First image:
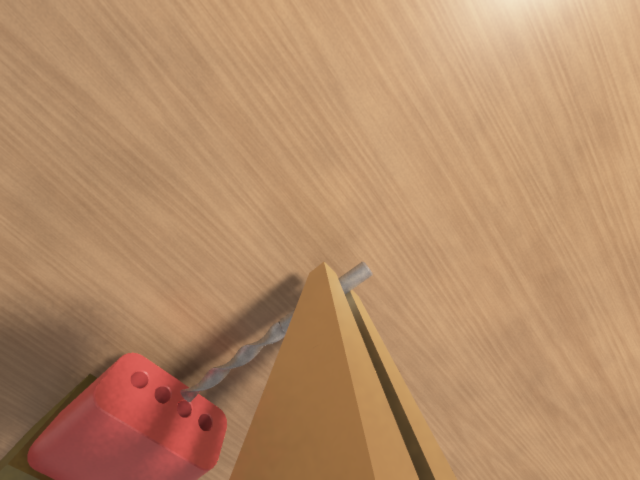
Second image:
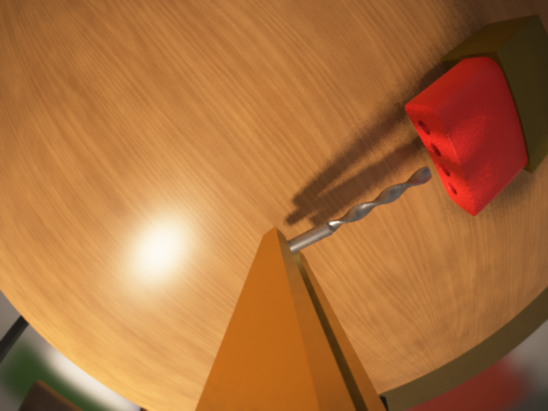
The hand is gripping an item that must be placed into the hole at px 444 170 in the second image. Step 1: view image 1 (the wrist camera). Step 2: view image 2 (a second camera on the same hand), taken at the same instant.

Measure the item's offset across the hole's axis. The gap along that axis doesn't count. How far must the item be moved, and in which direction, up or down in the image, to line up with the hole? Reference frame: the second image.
3.2 mm down

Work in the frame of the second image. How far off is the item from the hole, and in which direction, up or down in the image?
3.2 mm up

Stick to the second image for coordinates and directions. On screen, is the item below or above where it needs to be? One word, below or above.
above

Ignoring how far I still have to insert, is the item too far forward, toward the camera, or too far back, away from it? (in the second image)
It's too far forward.

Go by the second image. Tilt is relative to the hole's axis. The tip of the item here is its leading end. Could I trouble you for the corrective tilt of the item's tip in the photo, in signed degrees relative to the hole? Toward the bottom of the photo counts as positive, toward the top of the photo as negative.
-8°

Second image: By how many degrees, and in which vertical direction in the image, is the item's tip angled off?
8° down
